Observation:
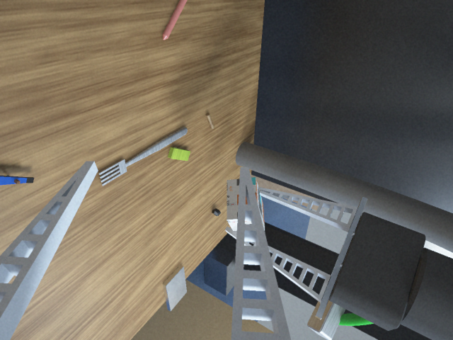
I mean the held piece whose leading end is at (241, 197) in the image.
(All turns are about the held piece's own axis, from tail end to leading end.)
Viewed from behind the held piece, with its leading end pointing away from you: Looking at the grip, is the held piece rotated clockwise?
Yes
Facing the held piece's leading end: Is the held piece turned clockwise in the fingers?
No
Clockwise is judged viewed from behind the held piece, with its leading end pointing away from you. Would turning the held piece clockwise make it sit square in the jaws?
No
